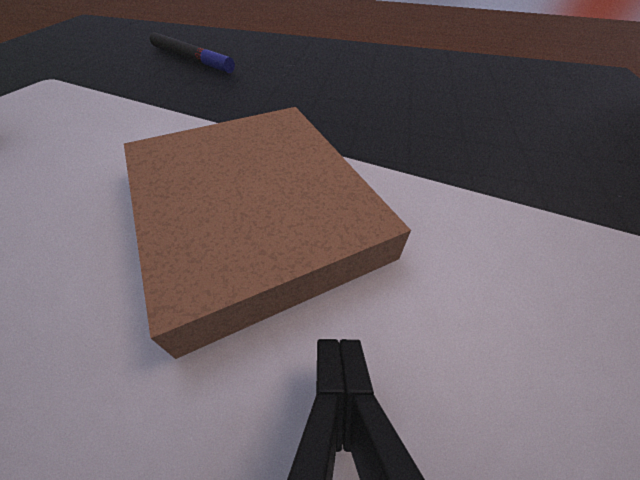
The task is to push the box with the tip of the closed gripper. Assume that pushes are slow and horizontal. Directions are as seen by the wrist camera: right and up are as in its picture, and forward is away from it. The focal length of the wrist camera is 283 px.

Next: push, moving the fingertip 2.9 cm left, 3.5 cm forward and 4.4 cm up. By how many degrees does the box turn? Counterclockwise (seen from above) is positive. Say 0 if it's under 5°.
0

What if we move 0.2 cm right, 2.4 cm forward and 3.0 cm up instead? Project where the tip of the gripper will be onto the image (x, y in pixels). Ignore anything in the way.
(339, 281)
